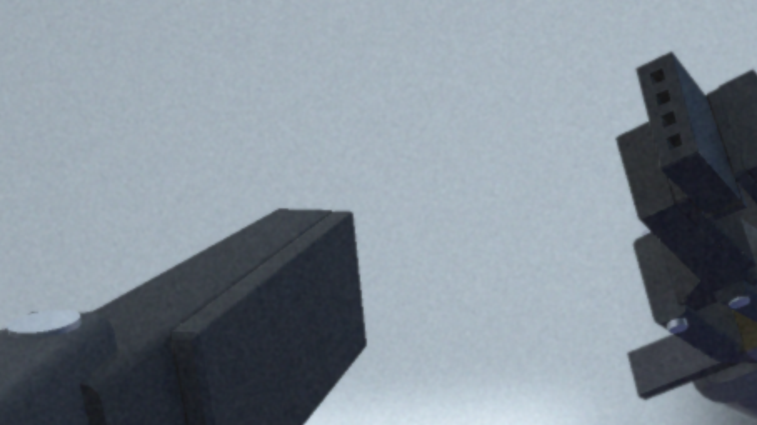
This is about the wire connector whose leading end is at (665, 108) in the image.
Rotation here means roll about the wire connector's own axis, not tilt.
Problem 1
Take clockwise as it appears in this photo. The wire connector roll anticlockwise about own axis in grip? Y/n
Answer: no

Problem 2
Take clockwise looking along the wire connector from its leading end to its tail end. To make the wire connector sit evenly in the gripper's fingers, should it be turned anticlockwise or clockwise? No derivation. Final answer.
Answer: anticlockwise

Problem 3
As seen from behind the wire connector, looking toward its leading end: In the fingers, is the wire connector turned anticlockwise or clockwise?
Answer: anticlockwise

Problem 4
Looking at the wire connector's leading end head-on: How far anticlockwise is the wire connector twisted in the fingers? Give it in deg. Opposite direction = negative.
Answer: -3
